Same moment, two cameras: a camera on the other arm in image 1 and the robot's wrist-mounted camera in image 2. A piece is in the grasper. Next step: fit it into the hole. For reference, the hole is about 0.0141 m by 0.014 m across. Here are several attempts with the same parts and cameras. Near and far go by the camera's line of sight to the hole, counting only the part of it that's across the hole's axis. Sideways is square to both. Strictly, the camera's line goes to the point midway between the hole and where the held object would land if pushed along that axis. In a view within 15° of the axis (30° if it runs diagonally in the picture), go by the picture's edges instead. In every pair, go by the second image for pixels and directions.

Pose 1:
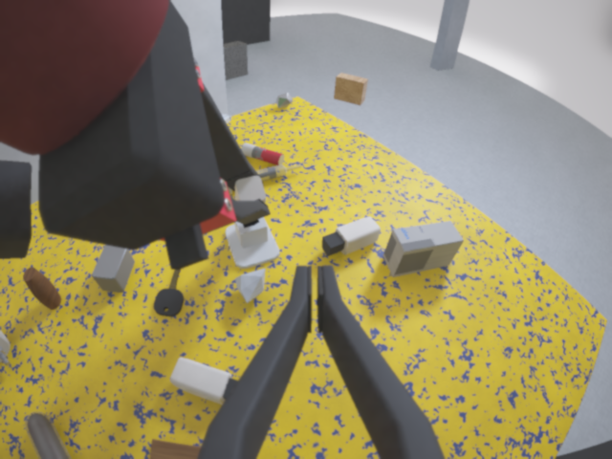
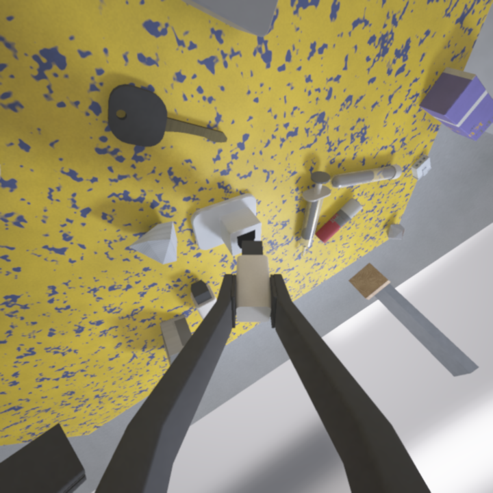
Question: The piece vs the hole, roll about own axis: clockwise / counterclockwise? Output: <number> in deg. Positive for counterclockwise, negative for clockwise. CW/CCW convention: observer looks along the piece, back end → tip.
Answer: -2
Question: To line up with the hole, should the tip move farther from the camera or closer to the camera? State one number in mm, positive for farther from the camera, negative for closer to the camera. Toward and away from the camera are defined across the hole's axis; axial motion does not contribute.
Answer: +0.1
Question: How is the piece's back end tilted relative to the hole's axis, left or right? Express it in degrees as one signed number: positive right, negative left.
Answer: -24
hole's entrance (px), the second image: [246, 239]
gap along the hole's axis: 7.9 mm

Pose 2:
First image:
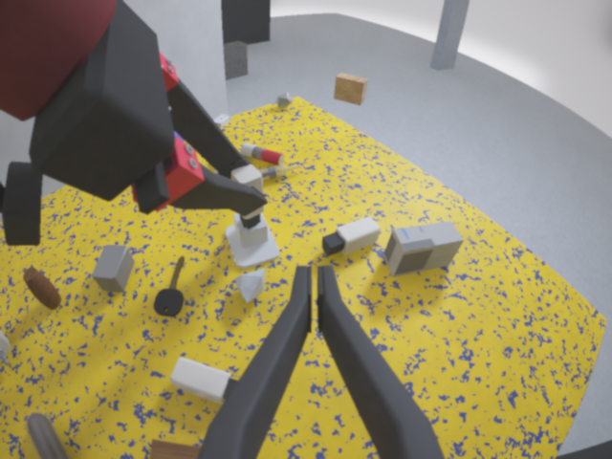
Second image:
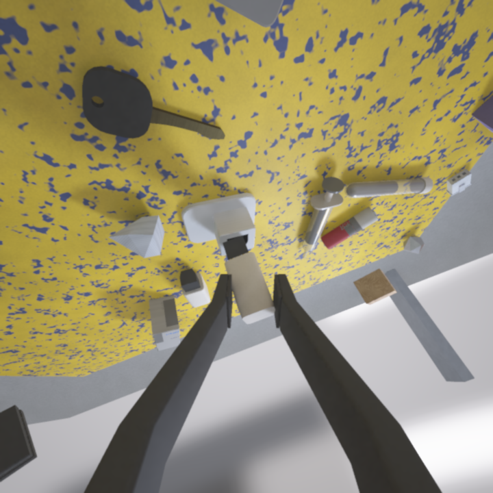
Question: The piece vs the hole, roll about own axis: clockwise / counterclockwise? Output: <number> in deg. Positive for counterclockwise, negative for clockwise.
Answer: +13
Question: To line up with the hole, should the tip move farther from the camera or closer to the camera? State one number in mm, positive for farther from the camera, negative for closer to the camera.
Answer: 0.0
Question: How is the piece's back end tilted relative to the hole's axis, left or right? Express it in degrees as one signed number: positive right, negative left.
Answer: 0
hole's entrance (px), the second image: [237, 242]
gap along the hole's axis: 0.2 mm

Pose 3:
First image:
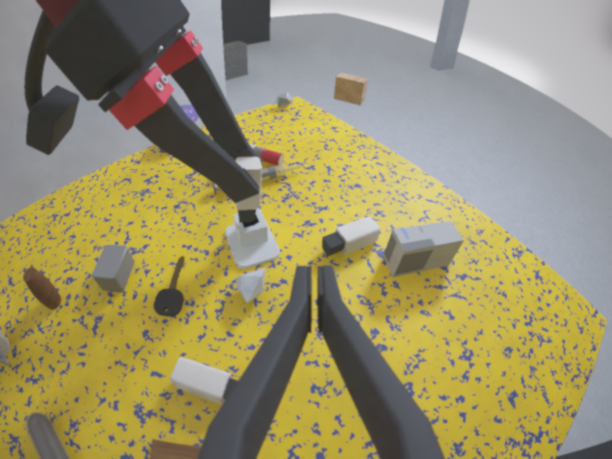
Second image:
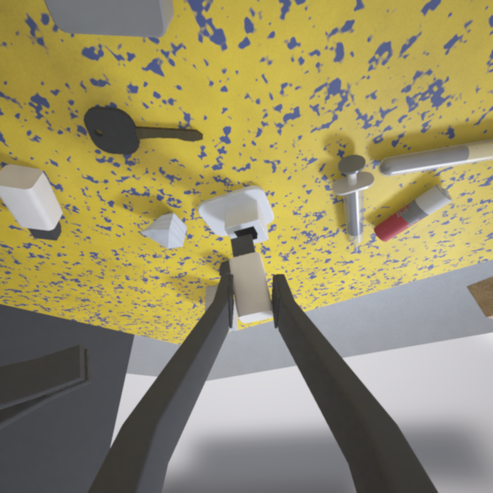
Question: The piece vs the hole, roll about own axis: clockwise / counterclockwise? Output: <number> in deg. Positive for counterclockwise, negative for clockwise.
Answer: -9
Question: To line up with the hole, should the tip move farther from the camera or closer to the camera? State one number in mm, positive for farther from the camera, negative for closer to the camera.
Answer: +2.0
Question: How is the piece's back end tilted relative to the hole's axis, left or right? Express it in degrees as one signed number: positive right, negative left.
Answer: +7
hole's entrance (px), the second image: [247, 234]
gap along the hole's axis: 6.8 mm

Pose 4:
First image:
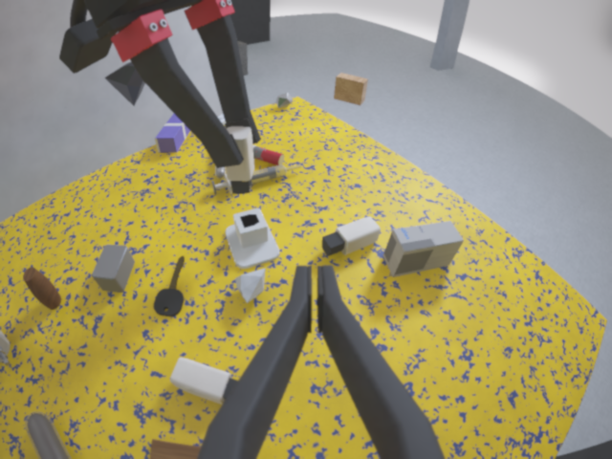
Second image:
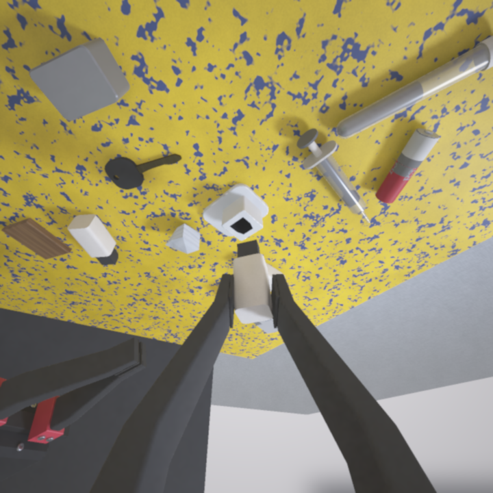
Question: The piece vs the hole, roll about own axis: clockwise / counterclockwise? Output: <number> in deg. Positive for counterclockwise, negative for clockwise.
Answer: -26
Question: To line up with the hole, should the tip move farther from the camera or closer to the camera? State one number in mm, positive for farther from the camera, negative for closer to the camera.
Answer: +6.3
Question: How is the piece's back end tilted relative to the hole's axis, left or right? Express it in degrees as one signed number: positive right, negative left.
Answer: +2
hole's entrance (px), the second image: [242, 226]
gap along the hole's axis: 28.0 mm
